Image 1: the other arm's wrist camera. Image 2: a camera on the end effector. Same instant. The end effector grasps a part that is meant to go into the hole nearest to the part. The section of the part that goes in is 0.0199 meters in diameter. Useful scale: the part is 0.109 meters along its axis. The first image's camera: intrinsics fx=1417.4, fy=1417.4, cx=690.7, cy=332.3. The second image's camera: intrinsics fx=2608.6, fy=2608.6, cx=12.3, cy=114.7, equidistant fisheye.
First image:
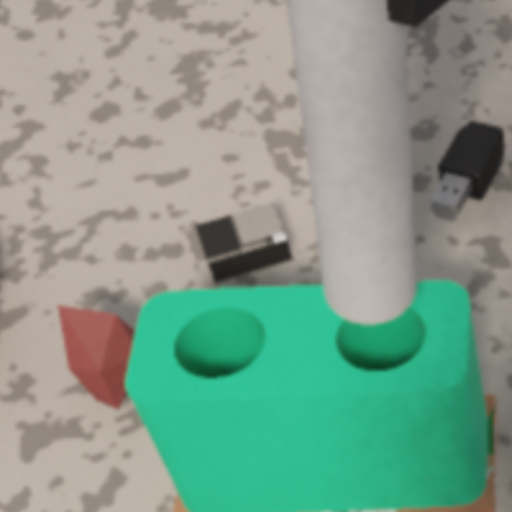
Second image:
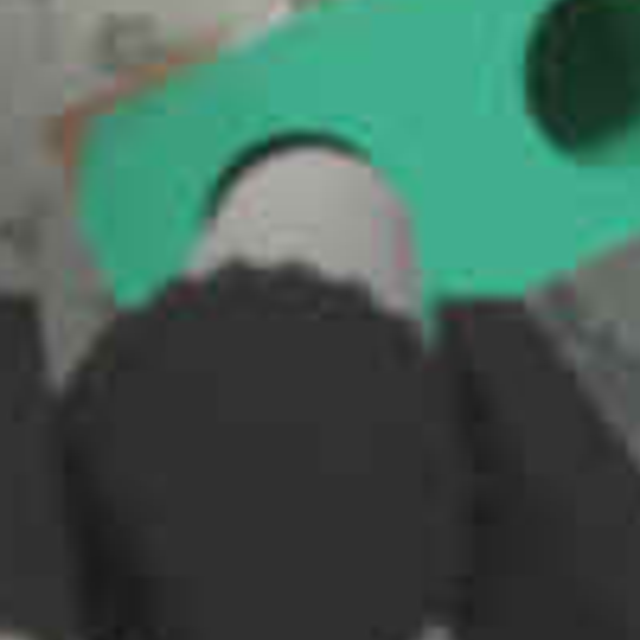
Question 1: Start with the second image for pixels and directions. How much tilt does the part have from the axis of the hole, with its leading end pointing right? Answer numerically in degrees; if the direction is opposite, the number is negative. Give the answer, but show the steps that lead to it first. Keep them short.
Leading end at (315, 252)
50 mm back along its center line: (294, 336)
If it were straight, that would be at (369, 338)
The difference has a component of 75.3 px left
At about 12.92 px/mm, that's 75.3 / 12.92 = 5.8 mm
Its back end leans asin(5.8 / 50) = 7° that way, so its leading end points right
Answer: 7
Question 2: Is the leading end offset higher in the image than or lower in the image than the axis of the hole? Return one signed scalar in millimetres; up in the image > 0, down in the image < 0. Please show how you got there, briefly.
Leading end at (315, 252), hole at (301, 229)
Gap along the axis ≈ 16.5 mm
Pushed straight in, it lands at (301, 231)
Its miss has a component of 1.7 px down in the image
Scale that way ≈ 9.72 px/mm
Offset = 1.7 / 9.72 = 0.2 mm
Answer: -0.2
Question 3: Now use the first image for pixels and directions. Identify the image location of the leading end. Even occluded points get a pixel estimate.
(370, 289)
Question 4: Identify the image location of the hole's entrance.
(381, 335)
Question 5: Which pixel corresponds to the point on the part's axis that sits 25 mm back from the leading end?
(364, 217)
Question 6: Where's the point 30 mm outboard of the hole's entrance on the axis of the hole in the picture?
(360, 250)
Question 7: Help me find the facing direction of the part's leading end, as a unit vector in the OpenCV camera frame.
[-0.13, 0.57, 0.81]
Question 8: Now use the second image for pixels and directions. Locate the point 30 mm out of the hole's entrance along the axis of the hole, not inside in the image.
(327, 270)
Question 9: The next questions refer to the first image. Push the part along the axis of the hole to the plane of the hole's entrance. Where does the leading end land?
(381, 335)
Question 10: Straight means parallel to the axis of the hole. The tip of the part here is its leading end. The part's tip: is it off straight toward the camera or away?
Away, by 4°.
